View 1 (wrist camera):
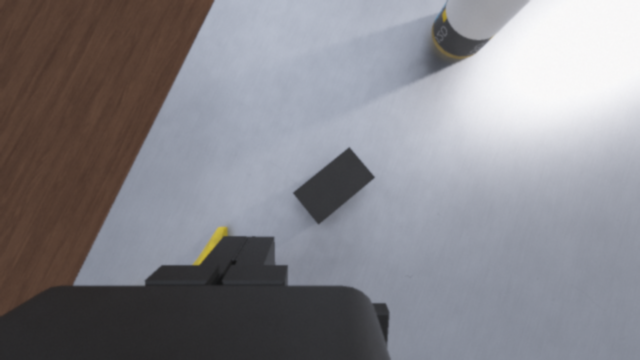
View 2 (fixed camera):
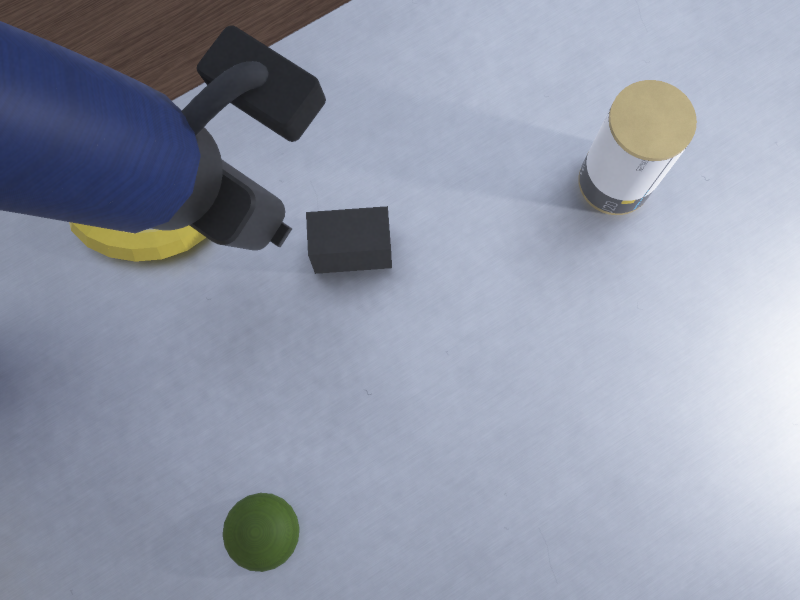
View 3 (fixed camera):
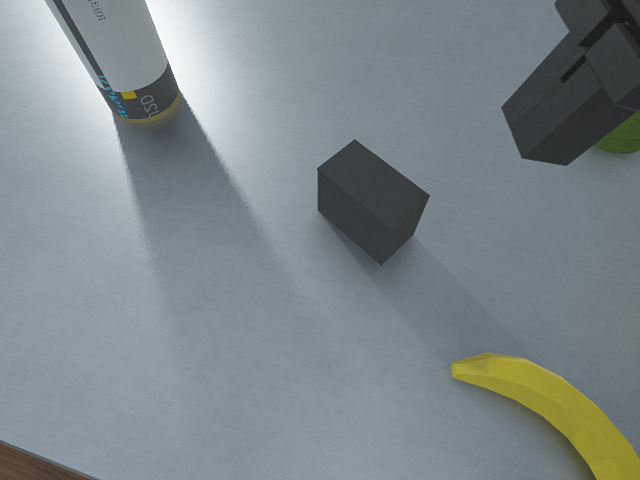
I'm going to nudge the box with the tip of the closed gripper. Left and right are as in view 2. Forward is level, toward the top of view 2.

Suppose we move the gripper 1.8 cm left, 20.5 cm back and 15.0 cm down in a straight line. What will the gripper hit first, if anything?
The dome
